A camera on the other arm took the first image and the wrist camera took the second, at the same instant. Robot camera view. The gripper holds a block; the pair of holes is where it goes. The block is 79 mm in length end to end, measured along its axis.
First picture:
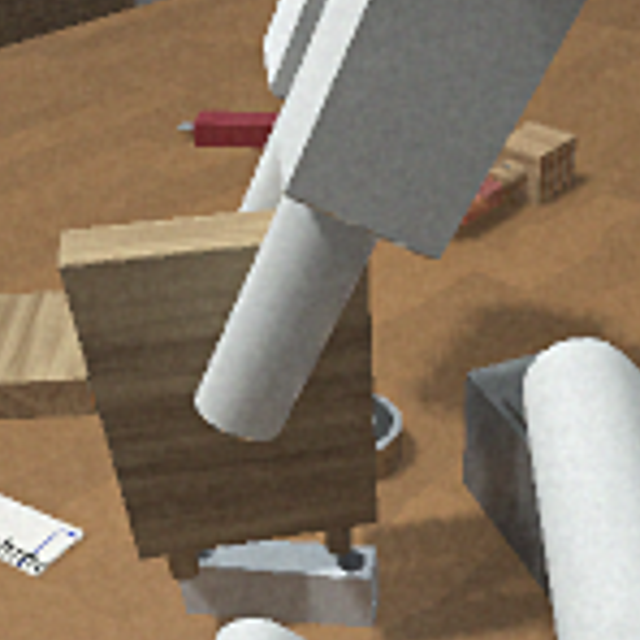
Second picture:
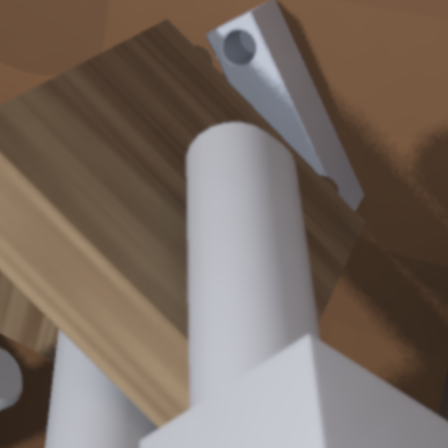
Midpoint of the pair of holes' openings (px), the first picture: [275, 554]
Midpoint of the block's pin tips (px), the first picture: [263, 560]
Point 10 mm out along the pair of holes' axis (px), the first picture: [270, 523]
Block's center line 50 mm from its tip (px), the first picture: [235, 375]
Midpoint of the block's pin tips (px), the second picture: [260, 125]
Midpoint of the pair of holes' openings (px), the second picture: [277, 130]
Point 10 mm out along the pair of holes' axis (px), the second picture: [263, 145]
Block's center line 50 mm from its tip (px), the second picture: [172, 218]
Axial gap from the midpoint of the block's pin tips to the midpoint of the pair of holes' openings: 0 mm
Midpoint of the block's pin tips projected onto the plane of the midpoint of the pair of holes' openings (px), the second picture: [261, 125]
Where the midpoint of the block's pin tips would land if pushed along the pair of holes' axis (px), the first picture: [263, 561]
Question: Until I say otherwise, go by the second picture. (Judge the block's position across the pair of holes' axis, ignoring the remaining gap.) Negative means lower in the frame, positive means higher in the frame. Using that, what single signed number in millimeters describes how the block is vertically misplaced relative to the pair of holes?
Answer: +1 mm
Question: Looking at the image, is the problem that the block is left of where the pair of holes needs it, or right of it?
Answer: It's left of it.
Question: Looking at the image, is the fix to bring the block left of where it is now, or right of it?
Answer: The fix is to bring it right.
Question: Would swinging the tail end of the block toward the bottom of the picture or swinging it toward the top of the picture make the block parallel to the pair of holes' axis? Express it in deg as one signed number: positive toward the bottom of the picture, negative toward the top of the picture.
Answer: 0
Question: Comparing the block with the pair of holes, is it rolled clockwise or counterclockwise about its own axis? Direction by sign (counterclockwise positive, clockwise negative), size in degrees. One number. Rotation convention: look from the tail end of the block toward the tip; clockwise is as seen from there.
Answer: +20
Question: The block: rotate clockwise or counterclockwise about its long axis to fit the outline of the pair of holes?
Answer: Clockwise
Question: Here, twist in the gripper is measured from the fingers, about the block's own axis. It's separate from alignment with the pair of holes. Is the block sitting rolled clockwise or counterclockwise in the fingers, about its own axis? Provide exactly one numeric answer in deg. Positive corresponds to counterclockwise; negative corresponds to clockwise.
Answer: +4
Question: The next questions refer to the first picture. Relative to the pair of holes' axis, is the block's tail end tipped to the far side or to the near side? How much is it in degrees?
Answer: 0°
